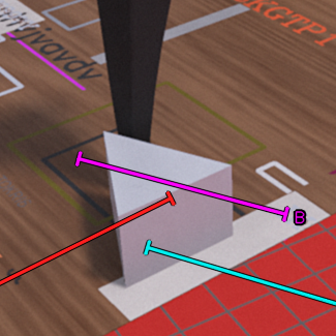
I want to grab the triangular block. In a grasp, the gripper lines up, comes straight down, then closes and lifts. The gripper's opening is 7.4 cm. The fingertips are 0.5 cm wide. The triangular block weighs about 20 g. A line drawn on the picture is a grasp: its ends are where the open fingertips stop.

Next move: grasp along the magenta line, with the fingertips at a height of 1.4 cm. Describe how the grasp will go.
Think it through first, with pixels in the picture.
Open fingertips: [78, 158] and [285, 214]
Way in: clear.
The fingers overlap it by 1.3 cm from their tips.
Width at the pads: 4.4 cm
Once gripped, the pads press on it head-on.
Weight: about 20 g
Center of mass: [153, 205], 1.2 cm horizontally from the middle of where it's gripped
The pads can hold that.
Answer: It's held firmly, and lifts cleanly.
